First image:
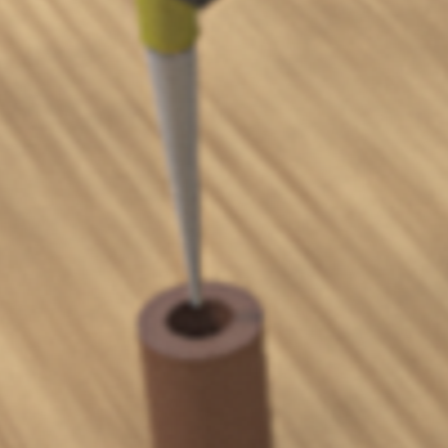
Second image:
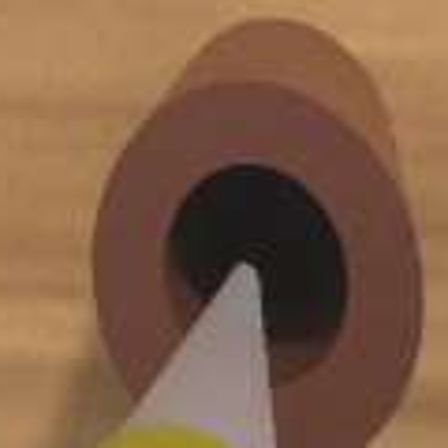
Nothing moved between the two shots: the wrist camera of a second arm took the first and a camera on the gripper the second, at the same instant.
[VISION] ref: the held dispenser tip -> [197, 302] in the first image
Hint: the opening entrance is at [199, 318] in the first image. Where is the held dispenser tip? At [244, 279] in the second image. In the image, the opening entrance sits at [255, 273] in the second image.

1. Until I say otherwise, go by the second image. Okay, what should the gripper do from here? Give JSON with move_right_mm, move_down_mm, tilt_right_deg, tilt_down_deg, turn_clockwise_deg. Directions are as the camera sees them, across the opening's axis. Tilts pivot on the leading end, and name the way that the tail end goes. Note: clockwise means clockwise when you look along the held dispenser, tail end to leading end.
{"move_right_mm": 0.4, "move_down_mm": 0.3, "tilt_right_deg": 0, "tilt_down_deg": 0, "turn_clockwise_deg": 0}

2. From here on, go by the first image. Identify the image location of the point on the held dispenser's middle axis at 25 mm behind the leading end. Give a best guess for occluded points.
[183, 165]

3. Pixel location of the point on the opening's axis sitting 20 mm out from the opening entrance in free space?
[188, 211]

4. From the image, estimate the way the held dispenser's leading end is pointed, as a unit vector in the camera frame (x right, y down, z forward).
[0.05, 0.83, 0.55]

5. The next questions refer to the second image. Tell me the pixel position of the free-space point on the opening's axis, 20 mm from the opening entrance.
[237, 359]

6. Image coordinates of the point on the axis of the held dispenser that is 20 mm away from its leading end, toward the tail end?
[223, 371]

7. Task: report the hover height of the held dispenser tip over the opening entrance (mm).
3.4

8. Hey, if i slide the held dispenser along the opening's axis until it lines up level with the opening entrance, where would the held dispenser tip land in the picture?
[247, 267]

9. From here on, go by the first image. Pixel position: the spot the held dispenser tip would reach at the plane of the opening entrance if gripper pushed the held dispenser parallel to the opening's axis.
[199, 320]
